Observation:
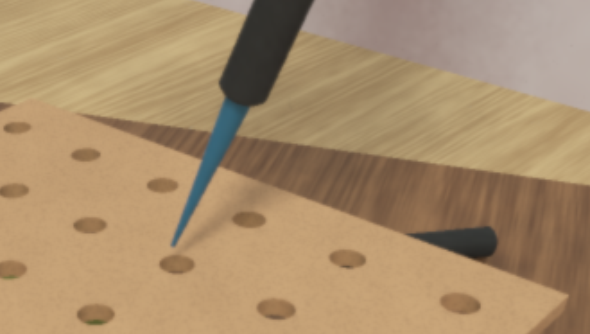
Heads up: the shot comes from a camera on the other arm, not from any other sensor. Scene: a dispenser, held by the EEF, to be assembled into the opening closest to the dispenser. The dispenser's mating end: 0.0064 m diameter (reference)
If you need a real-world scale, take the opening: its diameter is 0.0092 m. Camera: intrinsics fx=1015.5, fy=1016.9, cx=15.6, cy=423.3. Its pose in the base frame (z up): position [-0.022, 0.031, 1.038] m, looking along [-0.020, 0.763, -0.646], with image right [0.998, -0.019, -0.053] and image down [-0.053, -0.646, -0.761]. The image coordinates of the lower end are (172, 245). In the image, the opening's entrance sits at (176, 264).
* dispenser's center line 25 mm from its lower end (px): (208, 166)
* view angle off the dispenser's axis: 53°
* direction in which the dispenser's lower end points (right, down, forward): [-0.22, 0.61, 0.76]
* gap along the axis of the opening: 6 mm
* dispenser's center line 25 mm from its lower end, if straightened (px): (177, 154)
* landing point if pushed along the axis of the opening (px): (171, 264)

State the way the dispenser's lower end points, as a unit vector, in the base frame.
[-0.27, 0.18, -0.95]

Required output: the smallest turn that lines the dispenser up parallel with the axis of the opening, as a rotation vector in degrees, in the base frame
[-11, -16, 0]

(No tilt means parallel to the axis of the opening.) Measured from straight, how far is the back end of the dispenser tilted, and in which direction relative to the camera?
8°, toward the camera

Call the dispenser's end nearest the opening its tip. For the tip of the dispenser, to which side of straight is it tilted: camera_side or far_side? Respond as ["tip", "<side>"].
["tip", "far_side"]

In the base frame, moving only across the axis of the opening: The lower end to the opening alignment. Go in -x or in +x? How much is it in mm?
1 mm +x

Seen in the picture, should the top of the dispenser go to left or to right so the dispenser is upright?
left

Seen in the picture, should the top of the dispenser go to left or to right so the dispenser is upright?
left
